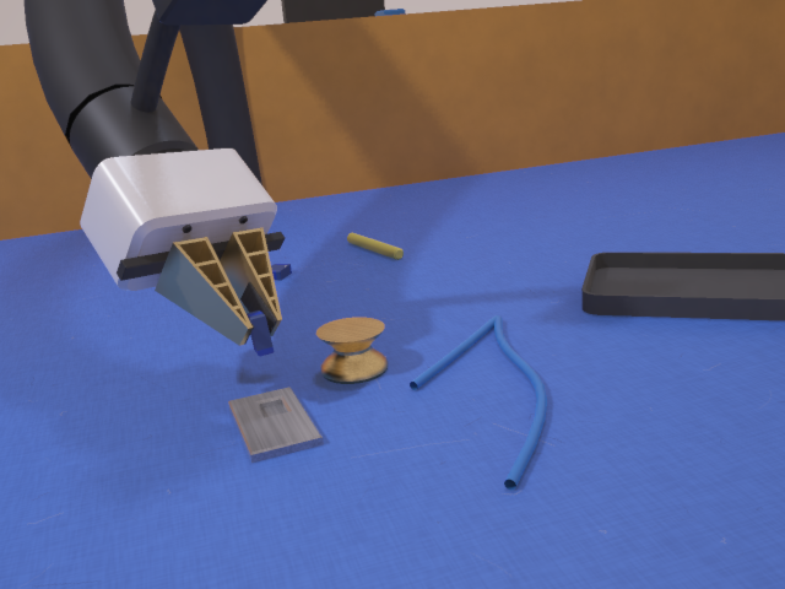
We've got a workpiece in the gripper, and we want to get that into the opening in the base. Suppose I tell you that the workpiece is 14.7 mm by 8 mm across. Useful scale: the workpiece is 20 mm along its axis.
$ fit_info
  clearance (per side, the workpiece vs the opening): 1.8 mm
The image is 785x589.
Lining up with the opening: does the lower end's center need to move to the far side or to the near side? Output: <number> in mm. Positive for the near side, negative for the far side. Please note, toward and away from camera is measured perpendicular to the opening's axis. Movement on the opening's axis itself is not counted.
6
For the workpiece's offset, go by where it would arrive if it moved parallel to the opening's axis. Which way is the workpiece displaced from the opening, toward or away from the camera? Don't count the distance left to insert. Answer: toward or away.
away
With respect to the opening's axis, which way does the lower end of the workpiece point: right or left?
Right
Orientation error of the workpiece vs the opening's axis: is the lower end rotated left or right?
Right
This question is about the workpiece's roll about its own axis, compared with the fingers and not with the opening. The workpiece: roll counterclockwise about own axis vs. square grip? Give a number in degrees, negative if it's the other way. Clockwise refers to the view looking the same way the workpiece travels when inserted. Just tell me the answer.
-28
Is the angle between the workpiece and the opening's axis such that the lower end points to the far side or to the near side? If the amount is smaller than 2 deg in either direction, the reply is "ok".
Near side
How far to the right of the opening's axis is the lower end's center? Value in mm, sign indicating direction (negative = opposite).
-1
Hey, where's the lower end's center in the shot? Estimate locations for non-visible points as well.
(264,351)
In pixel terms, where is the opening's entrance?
(273,406)
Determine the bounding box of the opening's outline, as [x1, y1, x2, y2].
[258, 396, 288, 416]
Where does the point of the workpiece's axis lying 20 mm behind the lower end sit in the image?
(255,314)
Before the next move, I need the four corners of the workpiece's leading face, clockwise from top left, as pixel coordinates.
(256,350), (268,347), (272,353), (260,356)
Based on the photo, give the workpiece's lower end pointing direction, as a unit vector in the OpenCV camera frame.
[0.19, 0.96, 0.22]
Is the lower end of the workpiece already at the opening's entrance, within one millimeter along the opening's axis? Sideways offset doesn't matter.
No
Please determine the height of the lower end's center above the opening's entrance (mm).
28 mm
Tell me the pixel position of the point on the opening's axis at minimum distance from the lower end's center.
(266,355)
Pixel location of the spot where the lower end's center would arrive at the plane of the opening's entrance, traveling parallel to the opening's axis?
(271,401)
